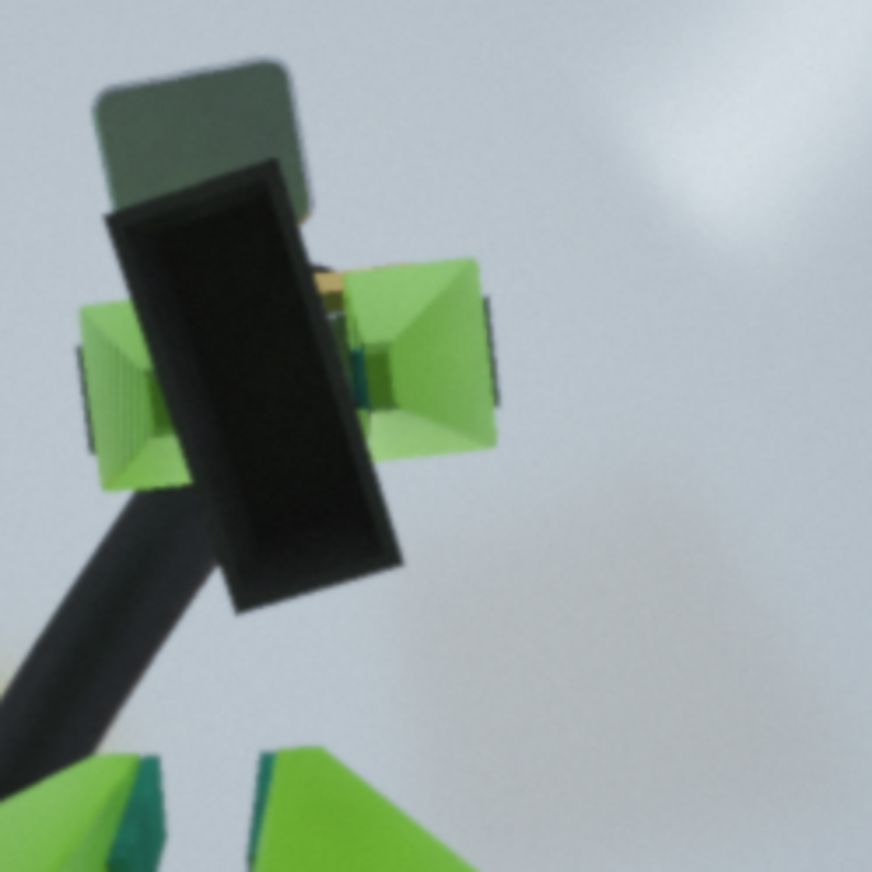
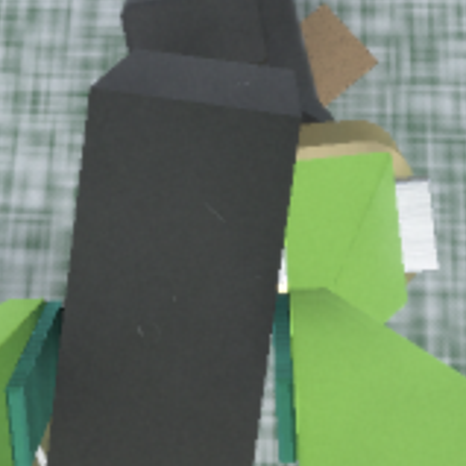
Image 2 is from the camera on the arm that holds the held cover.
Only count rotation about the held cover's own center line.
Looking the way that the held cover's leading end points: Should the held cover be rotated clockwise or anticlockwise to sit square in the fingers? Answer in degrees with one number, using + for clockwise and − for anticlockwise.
-11
